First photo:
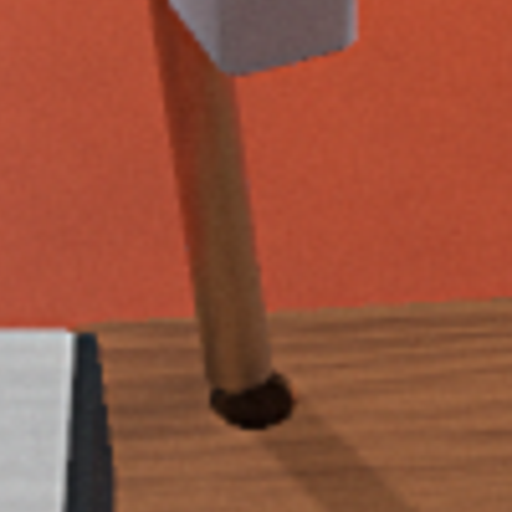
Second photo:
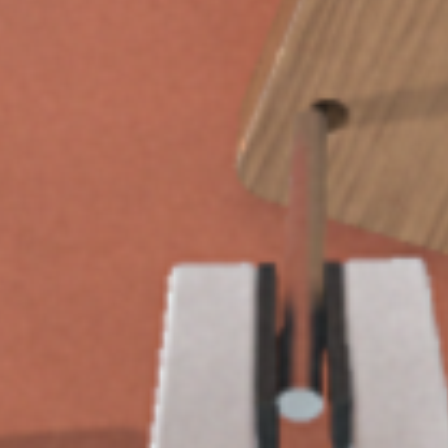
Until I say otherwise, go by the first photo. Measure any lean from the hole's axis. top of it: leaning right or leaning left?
left

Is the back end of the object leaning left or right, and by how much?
Left, 4°

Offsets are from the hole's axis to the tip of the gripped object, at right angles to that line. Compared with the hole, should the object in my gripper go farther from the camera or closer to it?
It should go closer to the camera.

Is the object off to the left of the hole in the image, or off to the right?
It's off to the left.

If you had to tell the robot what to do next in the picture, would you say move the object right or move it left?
I'd say move it right.

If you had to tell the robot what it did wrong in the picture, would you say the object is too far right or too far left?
I'd say it's too far left.
